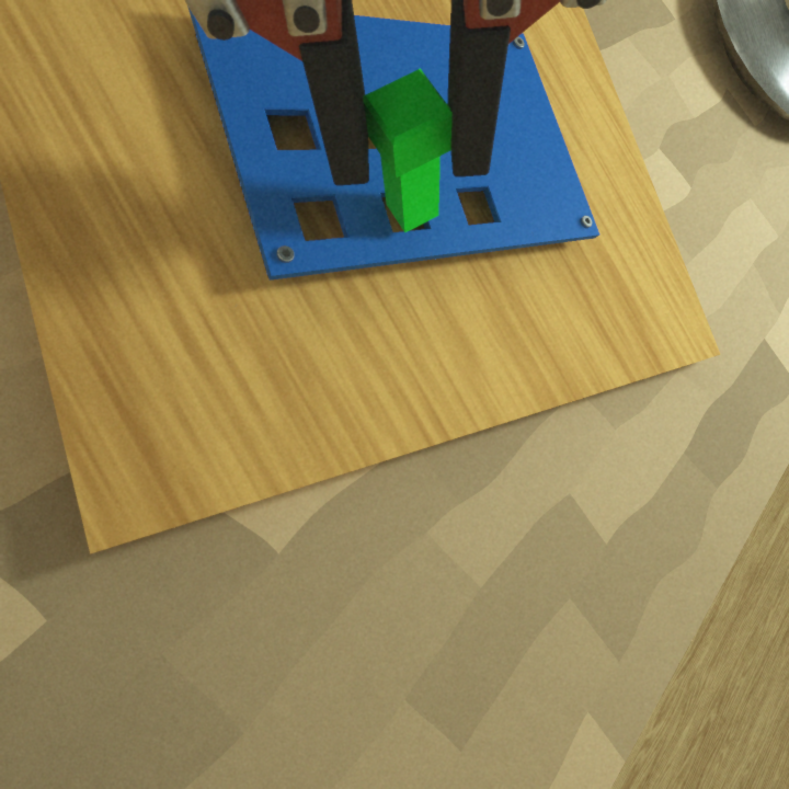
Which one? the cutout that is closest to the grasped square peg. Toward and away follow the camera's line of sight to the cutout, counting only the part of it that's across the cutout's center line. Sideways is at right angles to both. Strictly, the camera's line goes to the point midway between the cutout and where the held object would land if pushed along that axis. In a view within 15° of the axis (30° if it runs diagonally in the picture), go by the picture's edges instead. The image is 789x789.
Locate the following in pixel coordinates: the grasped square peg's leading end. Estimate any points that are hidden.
[412, 211]
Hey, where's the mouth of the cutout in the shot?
[405, 210]
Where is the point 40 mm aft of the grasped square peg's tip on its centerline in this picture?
[407, 108]
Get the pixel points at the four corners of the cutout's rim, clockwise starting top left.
[380, 192], [417, 190], [430, 228], [393, 232]
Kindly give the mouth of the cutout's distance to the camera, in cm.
18.0 cm
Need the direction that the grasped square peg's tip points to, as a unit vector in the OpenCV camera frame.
[0.06, 0.29, 0.95]
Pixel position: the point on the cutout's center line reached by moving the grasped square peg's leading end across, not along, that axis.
[410, 204]
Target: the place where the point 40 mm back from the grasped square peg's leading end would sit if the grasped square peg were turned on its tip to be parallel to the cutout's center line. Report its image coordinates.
[482, 123]
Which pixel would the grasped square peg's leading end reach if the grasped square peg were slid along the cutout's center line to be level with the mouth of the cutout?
[407, 217]
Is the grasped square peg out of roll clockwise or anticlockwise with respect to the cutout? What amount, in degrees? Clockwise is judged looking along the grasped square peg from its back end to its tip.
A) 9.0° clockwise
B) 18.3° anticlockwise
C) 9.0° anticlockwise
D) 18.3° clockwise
C
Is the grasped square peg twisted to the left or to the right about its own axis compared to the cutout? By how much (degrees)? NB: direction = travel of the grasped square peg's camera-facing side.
Right, 9.0°
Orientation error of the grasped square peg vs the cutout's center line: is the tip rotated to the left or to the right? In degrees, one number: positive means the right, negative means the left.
24.0
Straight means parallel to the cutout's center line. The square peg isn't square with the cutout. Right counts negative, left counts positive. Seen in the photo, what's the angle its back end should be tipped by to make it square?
-24.0°
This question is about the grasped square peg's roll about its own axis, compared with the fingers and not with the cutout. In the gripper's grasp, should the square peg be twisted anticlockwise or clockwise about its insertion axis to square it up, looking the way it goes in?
Clockwise
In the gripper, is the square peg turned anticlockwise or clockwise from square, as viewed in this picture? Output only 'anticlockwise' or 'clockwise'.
anticlockwise
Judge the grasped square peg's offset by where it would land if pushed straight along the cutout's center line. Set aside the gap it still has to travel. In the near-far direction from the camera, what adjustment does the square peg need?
Move it farther from the camera.
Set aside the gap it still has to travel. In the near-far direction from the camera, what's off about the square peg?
It's too near the camera.
